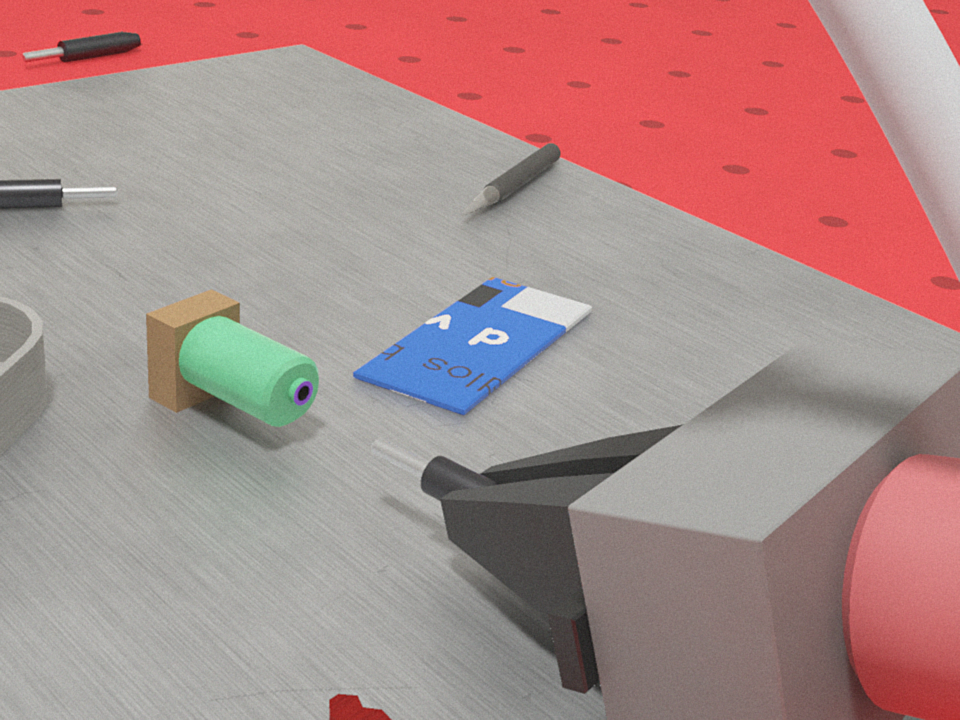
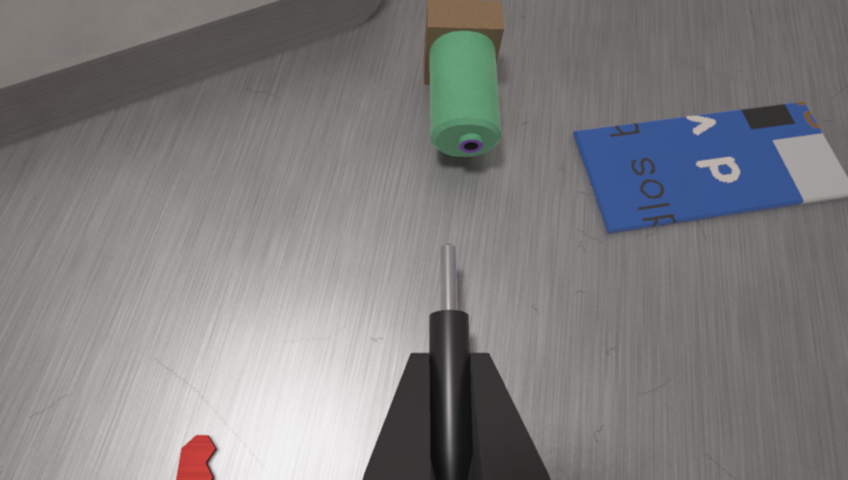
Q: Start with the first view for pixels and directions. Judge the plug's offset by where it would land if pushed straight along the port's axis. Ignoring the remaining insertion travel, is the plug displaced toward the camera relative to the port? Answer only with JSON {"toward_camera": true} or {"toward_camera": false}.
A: {"toward_camera": true}
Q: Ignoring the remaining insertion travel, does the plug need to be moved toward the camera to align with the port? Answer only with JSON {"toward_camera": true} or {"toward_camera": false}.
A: {"toward_camera": false}
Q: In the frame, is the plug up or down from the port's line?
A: It's down from the line in the frame.
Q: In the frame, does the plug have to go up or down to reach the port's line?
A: It has to go up in the frame.
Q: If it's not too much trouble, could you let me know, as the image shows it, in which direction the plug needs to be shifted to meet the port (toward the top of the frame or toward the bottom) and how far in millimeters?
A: Toward the top of the frame, 3.3 mm
